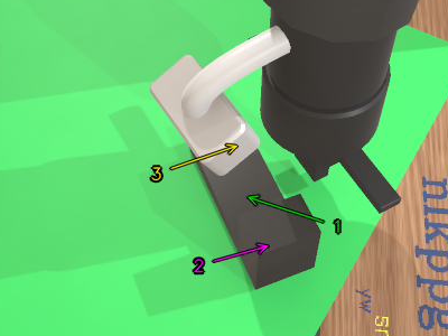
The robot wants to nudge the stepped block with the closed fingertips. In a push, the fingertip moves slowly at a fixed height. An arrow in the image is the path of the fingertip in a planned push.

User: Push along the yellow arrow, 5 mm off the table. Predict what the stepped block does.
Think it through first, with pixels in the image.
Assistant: The push goes from [171, 168] to [236, 146].
In the image, it goes mostly right.
The center of mass is at [259, 214]. Projected to the push's height, it's at [259, 221].
The push's line passes above the center of mass.
Pushing right, above the center of mass, turns it clockwise.
Answer: It slides, and turns clockwise by about 30° (seen from above).
